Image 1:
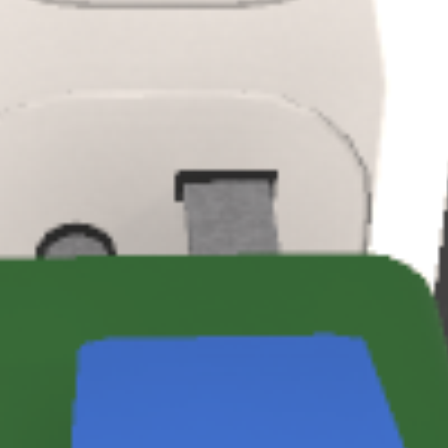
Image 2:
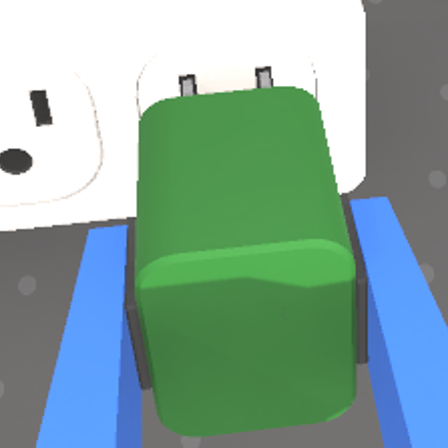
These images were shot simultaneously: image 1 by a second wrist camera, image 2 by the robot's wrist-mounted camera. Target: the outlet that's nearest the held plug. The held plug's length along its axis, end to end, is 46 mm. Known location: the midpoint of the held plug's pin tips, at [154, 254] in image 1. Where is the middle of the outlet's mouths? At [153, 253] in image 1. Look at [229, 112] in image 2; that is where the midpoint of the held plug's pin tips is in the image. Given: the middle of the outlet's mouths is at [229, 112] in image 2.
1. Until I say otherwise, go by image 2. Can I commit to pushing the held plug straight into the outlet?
Yes. It's lined up and straight, so slide it straight in.
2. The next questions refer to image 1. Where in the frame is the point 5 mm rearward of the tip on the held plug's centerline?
[157, 299]
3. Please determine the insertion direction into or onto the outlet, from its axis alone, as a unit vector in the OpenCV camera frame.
[-0.08, -0.50, 0.86]
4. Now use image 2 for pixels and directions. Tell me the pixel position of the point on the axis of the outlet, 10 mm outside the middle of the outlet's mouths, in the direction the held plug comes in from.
[233, 153]
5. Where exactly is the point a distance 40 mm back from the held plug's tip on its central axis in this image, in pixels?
[248, 311]
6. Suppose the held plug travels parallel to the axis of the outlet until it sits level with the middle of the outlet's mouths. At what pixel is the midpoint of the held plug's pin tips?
[229, 112]
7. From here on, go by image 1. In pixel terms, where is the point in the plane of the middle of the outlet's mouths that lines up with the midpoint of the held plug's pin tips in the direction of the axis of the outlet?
[154, 253]
